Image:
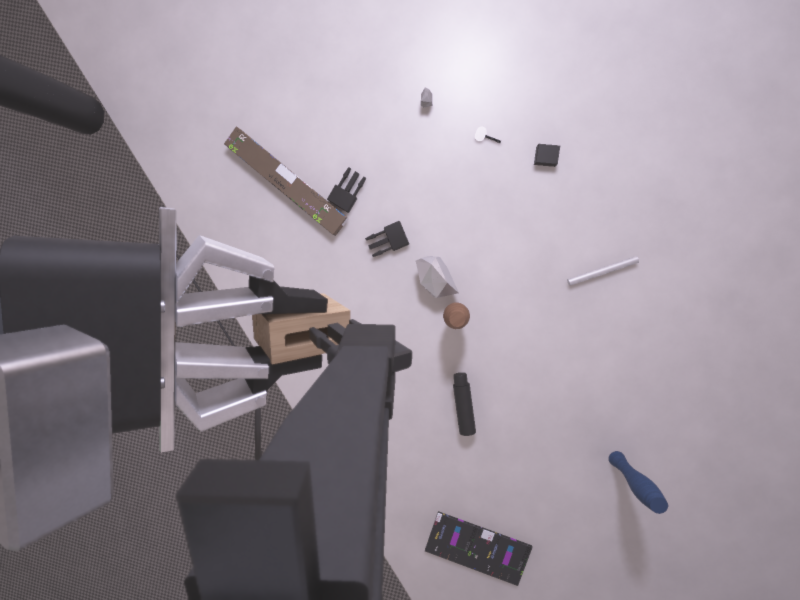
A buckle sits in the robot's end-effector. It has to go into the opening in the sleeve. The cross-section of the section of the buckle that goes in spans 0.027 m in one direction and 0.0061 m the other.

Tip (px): (332, 328)
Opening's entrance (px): (312, 336)
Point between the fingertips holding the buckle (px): (371, 352)
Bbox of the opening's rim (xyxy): [284, 324, 338, 348]
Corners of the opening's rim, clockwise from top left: (284, 334), (338, 324), (338, 338), (285, 348)
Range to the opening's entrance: 21.0 cm
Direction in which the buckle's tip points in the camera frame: [-0.58, -0.28, 0.76]
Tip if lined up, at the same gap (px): (318, 341)
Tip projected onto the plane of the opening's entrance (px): (326, 324)
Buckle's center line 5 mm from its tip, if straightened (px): (336, 331)
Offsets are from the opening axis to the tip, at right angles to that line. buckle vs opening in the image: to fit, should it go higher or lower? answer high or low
low
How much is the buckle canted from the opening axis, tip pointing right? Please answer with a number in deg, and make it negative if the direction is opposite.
-3.4
